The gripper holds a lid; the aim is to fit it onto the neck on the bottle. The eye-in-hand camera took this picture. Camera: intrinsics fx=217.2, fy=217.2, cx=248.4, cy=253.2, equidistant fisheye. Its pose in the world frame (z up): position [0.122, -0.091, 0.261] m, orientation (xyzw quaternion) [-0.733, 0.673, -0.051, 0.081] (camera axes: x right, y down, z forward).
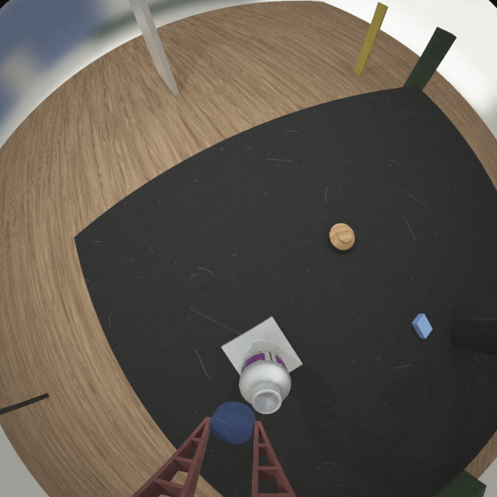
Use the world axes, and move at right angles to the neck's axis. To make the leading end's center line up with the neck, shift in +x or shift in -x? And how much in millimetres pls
+x, 13.4 mm

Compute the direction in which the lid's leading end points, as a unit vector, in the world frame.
[0.01, -0.12, -0.99]

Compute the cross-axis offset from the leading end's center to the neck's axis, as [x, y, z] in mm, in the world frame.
[13.4, -20.3, 0.0]

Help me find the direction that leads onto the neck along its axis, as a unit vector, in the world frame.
[0.00, 0.00, -1.00]

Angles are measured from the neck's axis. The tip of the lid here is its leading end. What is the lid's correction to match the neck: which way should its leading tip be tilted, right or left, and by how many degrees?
Left, 7 degrees

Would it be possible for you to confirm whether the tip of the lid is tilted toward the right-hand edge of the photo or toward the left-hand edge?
It is tilted toward the right-hand edge.

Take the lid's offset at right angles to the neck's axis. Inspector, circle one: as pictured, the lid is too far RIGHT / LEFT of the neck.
Left

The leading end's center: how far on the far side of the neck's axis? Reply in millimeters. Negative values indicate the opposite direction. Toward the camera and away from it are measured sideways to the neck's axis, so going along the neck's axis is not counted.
+12.4

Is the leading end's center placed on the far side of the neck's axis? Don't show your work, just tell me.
Yes

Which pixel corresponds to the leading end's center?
[235, 417]

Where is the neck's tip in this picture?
[266, 402]

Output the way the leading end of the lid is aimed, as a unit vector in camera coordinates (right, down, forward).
[0.15, 0.19, 0.97]

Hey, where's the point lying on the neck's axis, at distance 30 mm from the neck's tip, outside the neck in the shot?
[269, 425]

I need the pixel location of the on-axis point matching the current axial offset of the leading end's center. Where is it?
[267, 404]

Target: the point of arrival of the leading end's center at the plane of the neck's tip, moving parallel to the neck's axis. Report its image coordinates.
[235, 415]
